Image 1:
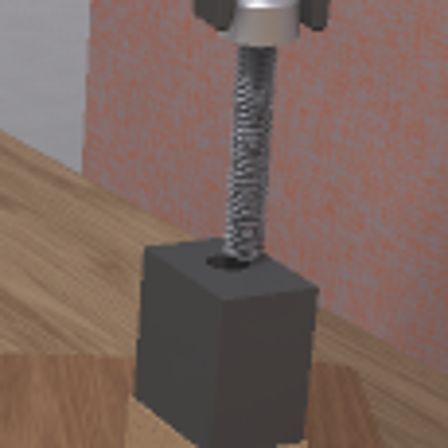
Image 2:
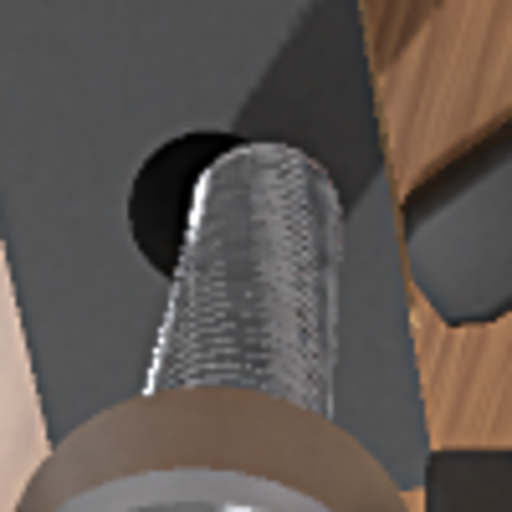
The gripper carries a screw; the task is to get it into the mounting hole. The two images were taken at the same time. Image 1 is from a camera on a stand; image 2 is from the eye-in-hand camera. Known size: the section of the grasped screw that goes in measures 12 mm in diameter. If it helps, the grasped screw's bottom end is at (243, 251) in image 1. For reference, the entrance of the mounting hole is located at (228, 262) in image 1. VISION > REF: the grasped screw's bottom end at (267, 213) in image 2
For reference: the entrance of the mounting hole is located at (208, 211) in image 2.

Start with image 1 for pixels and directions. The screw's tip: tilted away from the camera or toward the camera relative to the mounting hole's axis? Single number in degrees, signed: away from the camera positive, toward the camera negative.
+4
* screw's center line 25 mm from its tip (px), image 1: (248, 170)
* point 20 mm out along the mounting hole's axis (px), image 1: (233, 196)
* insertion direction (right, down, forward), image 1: [-0.04, 0.89, 0.45]
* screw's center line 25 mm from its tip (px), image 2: (251, 323)
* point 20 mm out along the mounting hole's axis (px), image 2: (202, 279)
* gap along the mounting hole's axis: 2.9 mm
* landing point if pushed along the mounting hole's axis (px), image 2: (267, 204)
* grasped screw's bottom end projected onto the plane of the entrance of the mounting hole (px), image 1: (242, 261)

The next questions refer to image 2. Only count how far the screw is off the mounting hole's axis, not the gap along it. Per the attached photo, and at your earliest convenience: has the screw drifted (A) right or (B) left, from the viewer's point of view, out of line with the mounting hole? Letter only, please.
A

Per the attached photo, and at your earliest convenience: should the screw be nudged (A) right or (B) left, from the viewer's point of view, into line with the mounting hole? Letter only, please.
B
